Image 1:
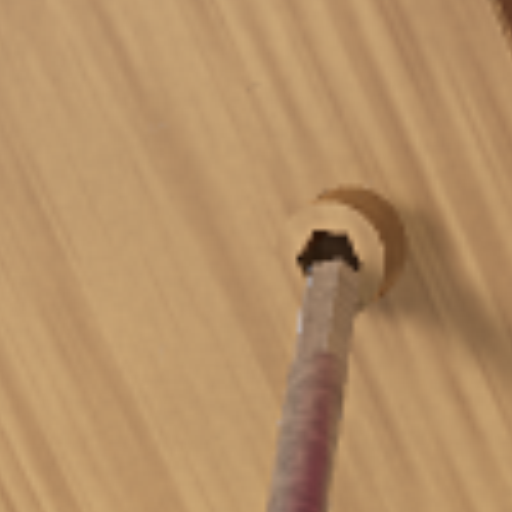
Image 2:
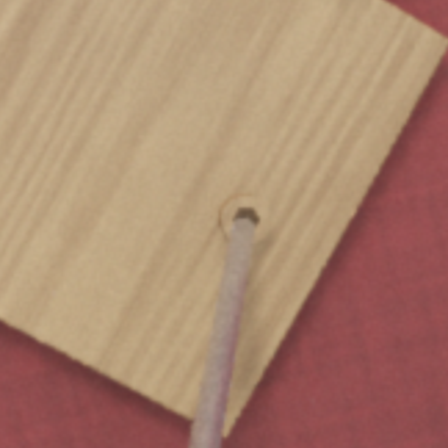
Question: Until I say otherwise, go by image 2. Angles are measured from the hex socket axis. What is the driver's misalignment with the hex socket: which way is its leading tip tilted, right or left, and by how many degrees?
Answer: Right, 11 degrees

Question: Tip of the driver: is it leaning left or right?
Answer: Right.

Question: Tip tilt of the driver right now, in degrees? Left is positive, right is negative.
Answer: -11°

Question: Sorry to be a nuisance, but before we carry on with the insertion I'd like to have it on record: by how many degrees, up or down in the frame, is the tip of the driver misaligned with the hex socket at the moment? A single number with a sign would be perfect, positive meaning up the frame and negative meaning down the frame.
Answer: +23°

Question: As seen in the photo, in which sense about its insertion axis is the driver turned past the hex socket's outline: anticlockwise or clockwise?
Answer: anticlockwise

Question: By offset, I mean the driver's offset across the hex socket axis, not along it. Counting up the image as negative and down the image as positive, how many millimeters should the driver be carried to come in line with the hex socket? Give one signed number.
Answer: -1 mm

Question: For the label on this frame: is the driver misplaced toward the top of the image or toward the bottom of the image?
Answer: Bottom
